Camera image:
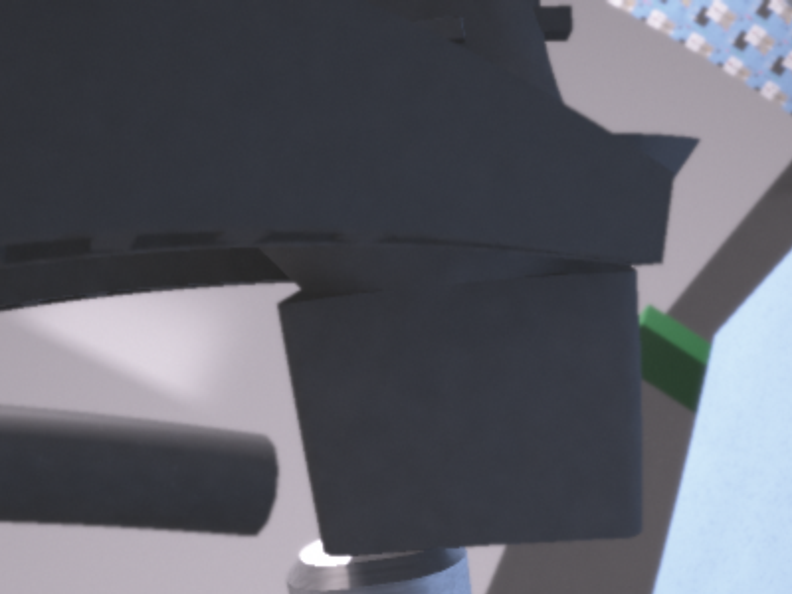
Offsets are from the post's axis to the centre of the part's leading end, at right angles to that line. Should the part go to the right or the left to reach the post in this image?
The left
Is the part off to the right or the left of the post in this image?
The right
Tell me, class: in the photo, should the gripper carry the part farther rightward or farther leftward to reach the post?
It should carry it farther leftward.
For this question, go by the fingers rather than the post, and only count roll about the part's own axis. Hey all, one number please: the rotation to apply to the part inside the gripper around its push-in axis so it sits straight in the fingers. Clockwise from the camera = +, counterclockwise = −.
-29°
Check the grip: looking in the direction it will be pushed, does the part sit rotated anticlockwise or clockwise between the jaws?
It sits rotated clockwise between the jaws.
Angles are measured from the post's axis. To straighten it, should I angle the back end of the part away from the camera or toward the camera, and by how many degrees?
Away from the camera, 6 degrees
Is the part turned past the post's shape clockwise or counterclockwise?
clockwise
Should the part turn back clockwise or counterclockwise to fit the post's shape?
counterclockwise
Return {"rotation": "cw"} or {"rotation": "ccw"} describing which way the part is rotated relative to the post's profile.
{"rotation": "cw"}
